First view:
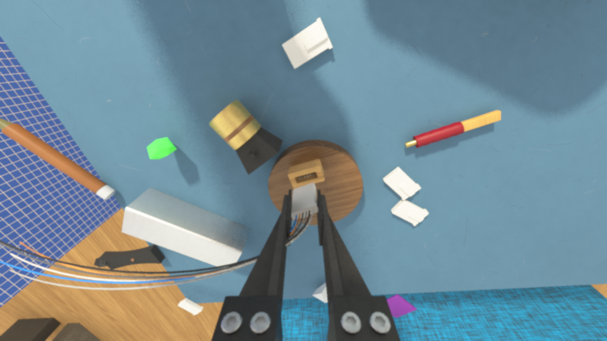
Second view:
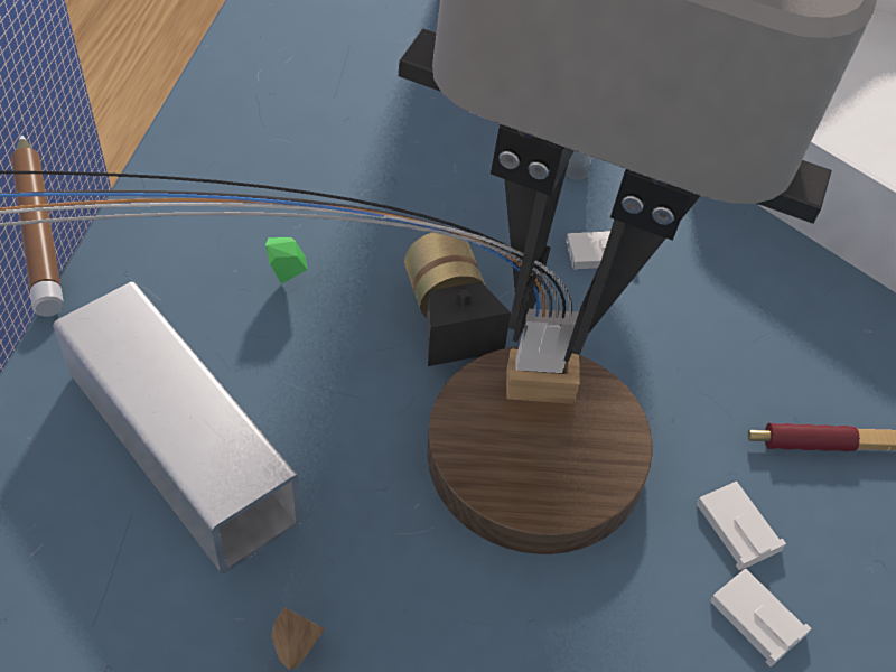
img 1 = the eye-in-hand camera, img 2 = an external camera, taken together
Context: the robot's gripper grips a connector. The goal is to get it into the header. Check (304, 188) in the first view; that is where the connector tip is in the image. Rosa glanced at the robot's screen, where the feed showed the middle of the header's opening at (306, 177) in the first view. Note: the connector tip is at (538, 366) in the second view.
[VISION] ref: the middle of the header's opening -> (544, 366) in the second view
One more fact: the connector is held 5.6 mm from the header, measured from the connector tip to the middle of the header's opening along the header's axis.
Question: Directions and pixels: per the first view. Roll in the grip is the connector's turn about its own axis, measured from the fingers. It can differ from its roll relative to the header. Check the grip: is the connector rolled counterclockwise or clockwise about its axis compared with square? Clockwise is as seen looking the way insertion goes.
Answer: counterclockwise
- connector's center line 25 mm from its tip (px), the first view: (304, 212)
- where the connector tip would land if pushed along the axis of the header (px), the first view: (304, 183)

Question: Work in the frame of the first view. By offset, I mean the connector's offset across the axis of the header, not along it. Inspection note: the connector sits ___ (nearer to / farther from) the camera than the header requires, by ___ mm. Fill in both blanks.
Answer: Farther from, 5.1 mm

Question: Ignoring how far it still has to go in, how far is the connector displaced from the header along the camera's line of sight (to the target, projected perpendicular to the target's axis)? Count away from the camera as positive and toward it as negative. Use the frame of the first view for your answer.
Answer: +5.1 mm
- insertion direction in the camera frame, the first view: [0.05, -0.49, 0.87]
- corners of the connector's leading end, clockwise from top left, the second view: (515, 359), (561, 362), (562, 373), (515, 370)
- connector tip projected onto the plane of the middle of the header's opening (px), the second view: (536, 376)

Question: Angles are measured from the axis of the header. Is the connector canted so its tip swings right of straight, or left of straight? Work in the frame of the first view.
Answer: Left

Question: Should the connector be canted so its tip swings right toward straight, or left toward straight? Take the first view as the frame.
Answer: Right
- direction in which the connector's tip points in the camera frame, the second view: [-0.11, 0.62, 0.78]

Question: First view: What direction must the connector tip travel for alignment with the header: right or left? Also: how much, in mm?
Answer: right, 0.7 mm

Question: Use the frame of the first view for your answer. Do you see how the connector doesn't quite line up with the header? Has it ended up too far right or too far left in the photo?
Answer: It's ended up too far left.
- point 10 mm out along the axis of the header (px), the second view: (548, 347)
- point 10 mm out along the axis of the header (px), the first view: (305, 185)

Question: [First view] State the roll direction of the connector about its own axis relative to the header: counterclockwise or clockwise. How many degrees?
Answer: counterclockwise, 3 degrees

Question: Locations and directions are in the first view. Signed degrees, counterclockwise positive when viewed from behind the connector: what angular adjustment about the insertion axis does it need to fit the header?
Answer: -3
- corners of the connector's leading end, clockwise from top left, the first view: (292, 189), (313, 182), (316, 187), (295, 194)
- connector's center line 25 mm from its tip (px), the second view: (552, 317)
